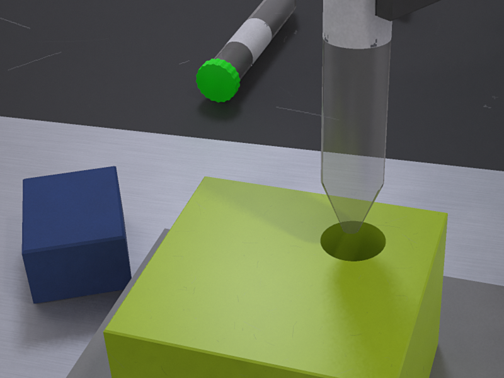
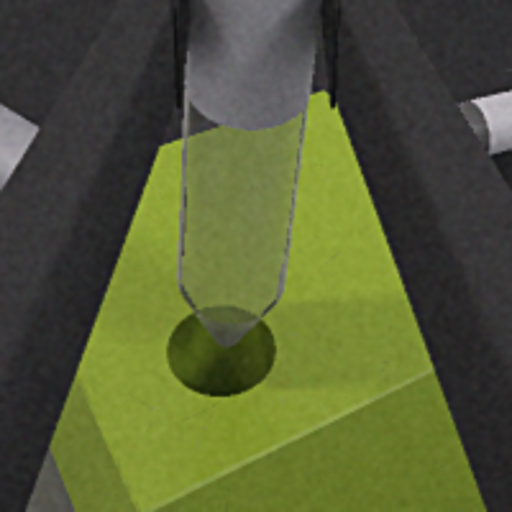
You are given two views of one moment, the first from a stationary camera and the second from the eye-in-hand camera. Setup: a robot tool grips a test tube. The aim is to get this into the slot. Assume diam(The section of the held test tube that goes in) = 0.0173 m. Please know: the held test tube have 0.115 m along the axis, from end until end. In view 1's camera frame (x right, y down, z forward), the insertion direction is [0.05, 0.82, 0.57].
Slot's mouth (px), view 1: (353, 240)
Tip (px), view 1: (350, 229)
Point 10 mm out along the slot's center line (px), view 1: (353, 212)
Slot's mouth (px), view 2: (221, 349)
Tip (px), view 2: (226, 335)
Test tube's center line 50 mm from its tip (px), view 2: (244, 120)
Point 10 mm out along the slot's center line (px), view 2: (220, 306)
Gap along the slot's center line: 3.4 mm
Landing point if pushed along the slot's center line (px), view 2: (226, 349)
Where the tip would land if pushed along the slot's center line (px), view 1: (350, 239)
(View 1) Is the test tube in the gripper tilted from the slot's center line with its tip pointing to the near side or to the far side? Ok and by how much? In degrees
Near side, 7 degrees
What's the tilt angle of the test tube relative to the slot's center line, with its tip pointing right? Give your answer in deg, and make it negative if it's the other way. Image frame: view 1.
-1
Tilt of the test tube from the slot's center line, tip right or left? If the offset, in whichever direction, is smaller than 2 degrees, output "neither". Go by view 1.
neither
